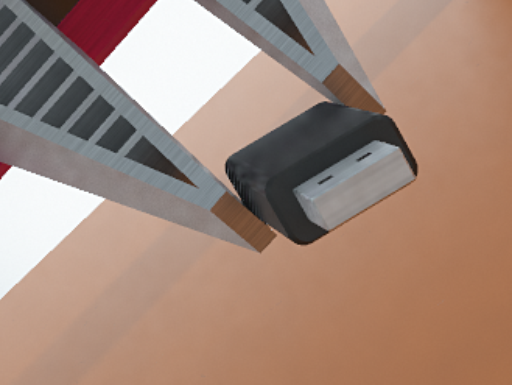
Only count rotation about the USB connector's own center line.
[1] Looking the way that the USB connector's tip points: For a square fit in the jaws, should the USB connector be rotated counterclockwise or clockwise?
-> Clockwise
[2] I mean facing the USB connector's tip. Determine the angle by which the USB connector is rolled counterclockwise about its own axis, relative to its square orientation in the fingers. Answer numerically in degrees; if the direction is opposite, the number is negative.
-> -18
